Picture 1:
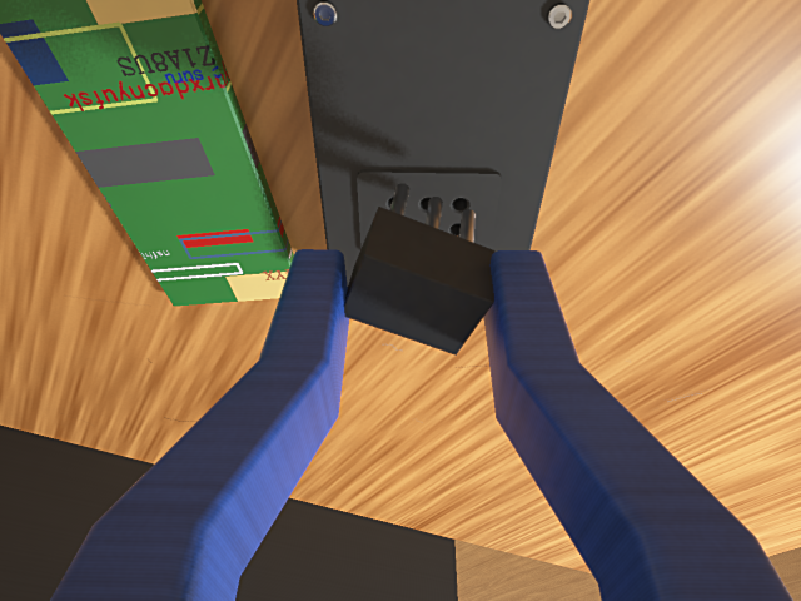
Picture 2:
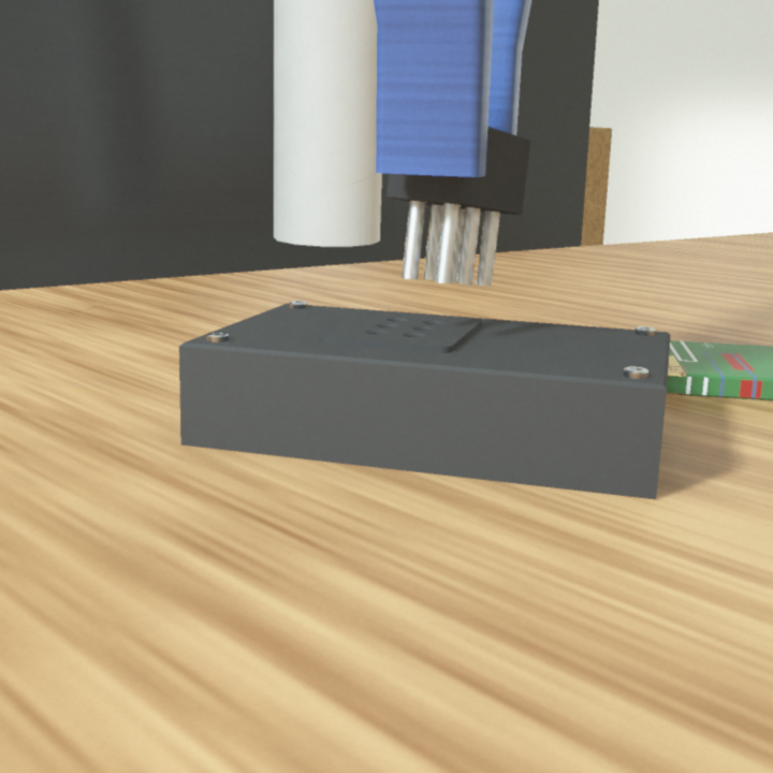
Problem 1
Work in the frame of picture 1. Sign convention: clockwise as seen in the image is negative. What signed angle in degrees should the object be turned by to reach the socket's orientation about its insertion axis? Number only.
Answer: 20
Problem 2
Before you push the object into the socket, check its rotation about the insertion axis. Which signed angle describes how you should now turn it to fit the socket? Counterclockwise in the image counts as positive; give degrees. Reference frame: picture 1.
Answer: +20°
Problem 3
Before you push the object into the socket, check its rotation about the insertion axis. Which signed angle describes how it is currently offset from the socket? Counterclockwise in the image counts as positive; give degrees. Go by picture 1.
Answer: -20°
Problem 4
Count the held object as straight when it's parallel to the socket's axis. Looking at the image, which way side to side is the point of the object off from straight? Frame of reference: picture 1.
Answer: Right
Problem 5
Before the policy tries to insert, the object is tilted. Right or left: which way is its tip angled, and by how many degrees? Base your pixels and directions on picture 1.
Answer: Right, 6 degrees
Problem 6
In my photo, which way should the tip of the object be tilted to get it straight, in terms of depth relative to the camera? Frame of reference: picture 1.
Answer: Toward the camera
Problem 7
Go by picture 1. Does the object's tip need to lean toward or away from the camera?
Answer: It needs to lean toward the camera.
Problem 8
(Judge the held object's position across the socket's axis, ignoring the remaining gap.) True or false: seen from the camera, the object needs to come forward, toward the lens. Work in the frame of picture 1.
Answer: False
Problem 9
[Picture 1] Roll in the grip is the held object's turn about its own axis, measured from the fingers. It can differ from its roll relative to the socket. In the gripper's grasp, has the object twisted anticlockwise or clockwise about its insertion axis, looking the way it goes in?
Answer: Clockwise
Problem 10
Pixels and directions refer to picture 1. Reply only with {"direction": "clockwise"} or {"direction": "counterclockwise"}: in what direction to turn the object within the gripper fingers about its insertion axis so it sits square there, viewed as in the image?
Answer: {"direction": "counterclockwise"}
